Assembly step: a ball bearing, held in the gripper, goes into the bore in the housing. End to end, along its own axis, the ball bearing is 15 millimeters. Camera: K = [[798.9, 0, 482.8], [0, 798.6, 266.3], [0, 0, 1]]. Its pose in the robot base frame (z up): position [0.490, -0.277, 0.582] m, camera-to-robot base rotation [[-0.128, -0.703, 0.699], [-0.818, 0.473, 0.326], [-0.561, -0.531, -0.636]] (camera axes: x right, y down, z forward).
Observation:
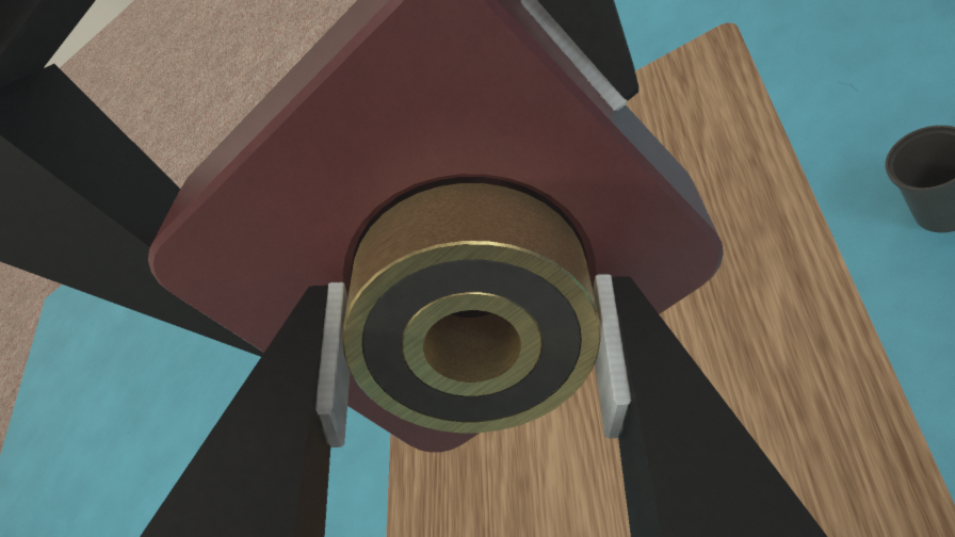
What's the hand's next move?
It's lined up and straight, so push it straight in.
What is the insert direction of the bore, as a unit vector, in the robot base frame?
[0.99, 0.00, -0.17]
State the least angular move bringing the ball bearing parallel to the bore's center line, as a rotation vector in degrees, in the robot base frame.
[0, 0, 0]
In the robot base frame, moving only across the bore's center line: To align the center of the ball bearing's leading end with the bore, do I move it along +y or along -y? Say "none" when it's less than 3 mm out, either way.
none
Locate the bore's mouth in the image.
(470, 283)
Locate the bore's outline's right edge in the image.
(588, 279)
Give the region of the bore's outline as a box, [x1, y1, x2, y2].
[350, 181, 588, 368]
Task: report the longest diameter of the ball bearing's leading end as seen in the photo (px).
234 px
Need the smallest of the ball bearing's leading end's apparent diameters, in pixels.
184 px
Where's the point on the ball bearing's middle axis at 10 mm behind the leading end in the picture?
(471, 325)
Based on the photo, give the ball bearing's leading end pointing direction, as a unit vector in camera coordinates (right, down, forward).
[-0.03, -0.60, 0.80]
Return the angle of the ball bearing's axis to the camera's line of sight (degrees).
38°
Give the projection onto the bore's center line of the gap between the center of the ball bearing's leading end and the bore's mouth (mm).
0.2 mm
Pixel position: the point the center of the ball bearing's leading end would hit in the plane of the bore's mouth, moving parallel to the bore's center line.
(470, 283)
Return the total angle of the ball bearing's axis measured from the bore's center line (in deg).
0°
